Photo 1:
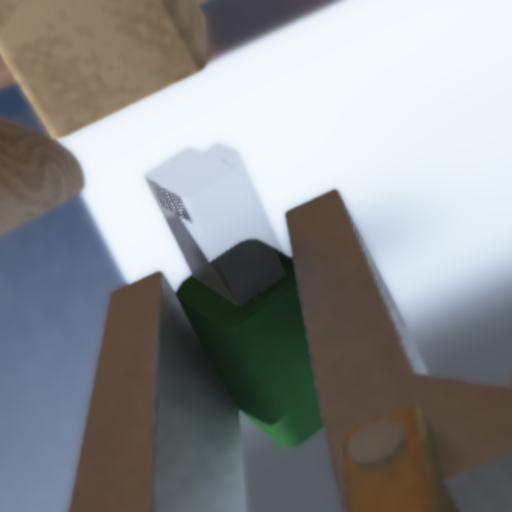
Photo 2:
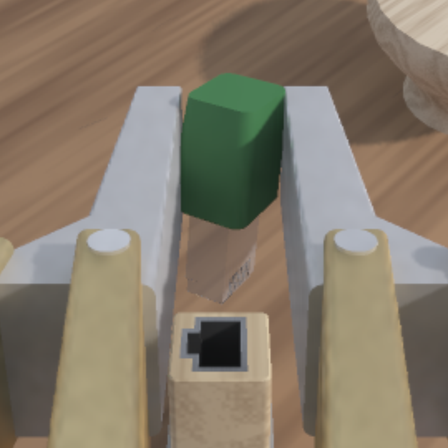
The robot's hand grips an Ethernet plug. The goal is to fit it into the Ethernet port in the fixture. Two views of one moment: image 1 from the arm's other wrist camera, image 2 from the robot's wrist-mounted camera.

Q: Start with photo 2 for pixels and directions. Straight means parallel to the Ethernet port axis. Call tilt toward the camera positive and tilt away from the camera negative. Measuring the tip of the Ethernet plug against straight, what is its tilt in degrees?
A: +3°
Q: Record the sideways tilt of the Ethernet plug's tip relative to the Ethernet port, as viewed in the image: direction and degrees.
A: Left, 5°
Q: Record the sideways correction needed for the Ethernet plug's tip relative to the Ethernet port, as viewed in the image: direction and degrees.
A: Right, 5°
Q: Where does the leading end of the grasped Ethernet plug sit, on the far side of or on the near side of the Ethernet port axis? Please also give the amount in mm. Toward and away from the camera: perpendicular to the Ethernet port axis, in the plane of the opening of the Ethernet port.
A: far side, 1 mm
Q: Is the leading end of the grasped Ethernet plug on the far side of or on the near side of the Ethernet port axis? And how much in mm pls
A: far side, 1 mm
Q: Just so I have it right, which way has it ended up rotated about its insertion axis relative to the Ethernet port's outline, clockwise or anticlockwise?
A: Clockwise
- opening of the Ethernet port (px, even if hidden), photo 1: (135, 79)
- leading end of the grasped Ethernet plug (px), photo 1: (187, 169)
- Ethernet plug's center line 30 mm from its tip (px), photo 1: (284, 374)
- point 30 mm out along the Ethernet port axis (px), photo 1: (262, 303)
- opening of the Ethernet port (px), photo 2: (220, 343)
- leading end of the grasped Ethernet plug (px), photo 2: (220, 282)
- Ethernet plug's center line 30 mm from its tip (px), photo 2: (235, 119)
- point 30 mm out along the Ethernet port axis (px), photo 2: (219, 194)
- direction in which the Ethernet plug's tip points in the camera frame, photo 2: [-0.08, 0.91, 0.41]
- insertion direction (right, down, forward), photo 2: [0.00, 0.89, 0.45]
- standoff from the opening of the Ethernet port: 12 mm
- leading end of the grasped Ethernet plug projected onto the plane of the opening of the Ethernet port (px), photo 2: (221, 338)
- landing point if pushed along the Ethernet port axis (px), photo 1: (134, 75)
